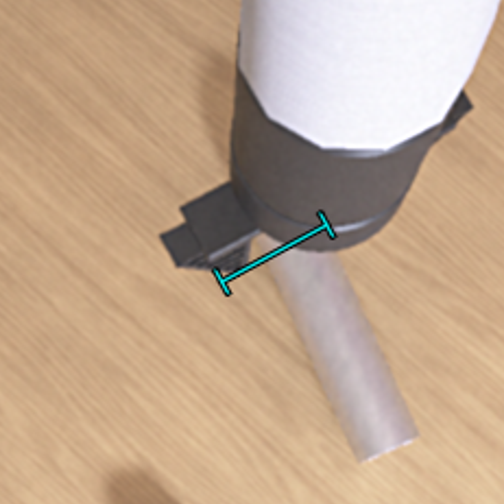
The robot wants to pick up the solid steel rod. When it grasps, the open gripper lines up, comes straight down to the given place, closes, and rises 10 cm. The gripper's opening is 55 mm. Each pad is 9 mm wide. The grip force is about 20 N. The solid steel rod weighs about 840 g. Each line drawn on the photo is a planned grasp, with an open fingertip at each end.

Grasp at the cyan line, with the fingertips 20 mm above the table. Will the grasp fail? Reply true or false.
true
